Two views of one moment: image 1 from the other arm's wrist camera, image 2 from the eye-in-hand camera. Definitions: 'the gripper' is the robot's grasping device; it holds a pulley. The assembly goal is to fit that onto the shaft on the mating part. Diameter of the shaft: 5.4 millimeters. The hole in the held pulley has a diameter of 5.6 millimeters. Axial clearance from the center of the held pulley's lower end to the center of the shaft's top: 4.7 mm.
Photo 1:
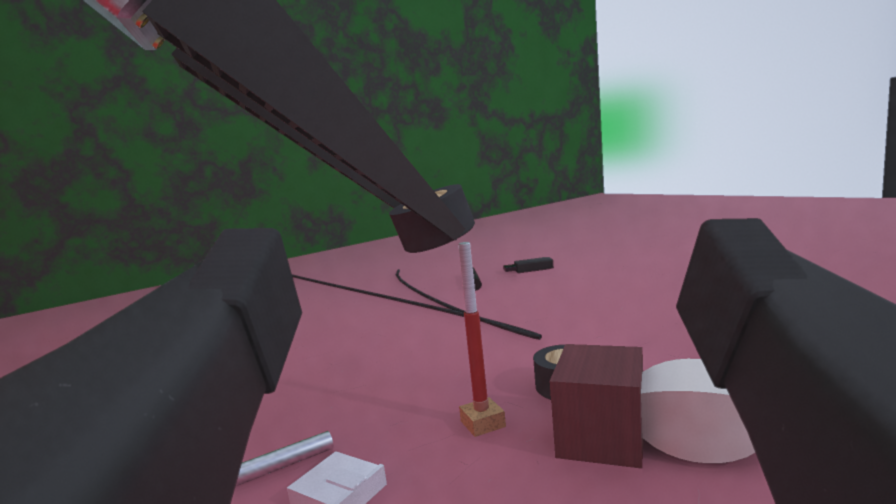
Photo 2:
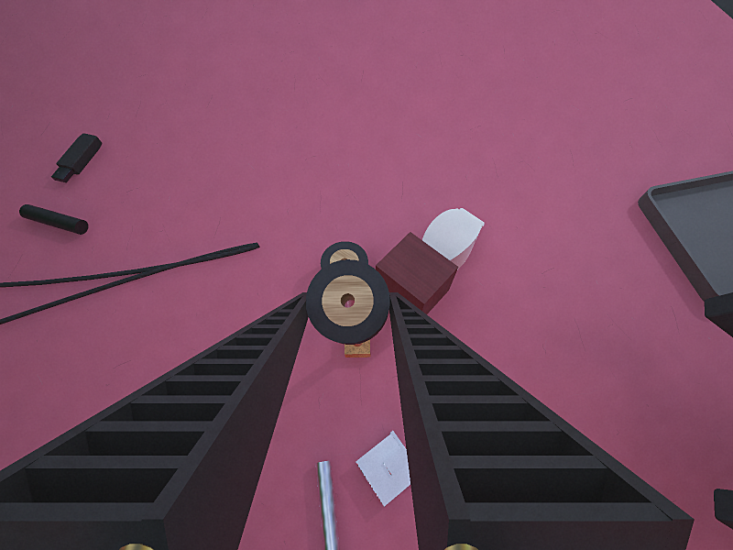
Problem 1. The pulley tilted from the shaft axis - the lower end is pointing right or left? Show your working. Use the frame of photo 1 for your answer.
Lower end at (440, 237)
10 mm back along its center line: (431, 216)
If it were straight, that would be at (437, 214)
The difference has a component of 5.8 px left
At about 2.29 px/mm, that's 5.8 / 2.29 = 2.5 mm
Its upper end leans asin(2.5 / 10) = 14° that way, so its lower end points right
Final answer: right

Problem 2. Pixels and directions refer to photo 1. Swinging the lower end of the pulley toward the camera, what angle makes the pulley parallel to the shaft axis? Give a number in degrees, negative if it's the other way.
4

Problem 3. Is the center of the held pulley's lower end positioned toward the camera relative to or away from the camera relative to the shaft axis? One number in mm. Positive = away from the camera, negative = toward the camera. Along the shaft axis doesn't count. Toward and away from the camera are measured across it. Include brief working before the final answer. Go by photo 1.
Photo 1: lower end at (440, 237), shaft at (464, 243)
Photo 2: lower end at (351, 306), shaft at (350, 287)
Let g be the gap along the axis, d the offset away from photo 1's camera, and s the offset to the right in photo 1
s ≈ -10.4 mm
In photo 1 it looks 3.7 mm out along the axis: 0.98 g + 0.18 d = 3.7
In photo 2 it looks -0.9 mm across the axis (right is positive): -0.88 d + 0.47 s = -0.9
Solving: g = 4.6 mm, d = -4.5 mm
Final answer: -4.5

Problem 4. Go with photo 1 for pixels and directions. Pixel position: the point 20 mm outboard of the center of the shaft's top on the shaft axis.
(459, 198)

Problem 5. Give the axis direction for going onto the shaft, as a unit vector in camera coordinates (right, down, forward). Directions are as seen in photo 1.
[0.11, 0.97, 0.21]

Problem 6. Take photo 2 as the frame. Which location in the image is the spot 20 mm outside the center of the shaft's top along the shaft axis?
(348, 267)

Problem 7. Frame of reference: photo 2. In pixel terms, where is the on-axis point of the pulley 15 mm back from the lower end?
(348, 301)

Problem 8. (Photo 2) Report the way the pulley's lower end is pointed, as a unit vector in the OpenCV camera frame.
[0.04, 0.21, 0.98]

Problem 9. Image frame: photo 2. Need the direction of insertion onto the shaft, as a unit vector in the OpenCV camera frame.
[0.02, 0.46, 0.89]

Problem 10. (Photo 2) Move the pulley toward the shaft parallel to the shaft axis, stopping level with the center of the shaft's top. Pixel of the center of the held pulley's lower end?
(351, 310)

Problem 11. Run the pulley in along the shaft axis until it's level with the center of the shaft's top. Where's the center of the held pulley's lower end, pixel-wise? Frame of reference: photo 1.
(441, 247)
